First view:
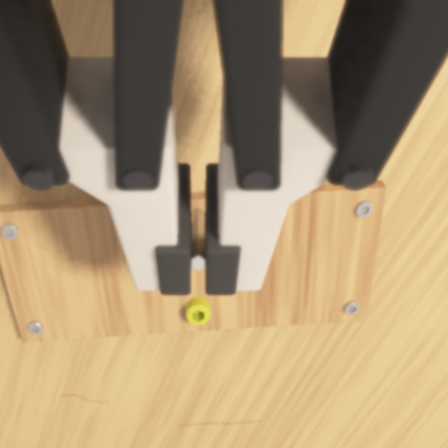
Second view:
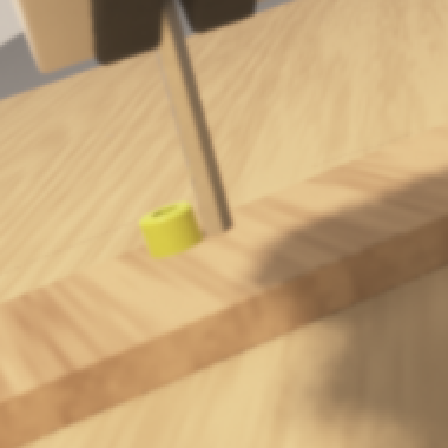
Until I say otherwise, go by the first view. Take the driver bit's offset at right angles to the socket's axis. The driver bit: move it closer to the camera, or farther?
Farther
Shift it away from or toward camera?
Away
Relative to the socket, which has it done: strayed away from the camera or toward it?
toward
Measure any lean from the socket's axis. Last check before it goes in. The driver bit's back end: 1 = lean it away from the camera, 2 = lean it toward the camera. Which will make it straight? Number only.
1
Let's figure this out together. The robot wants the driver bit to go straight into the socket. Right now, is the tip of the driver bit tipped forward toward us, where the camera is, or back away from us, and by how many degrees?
Back away from us, 13 degrees.
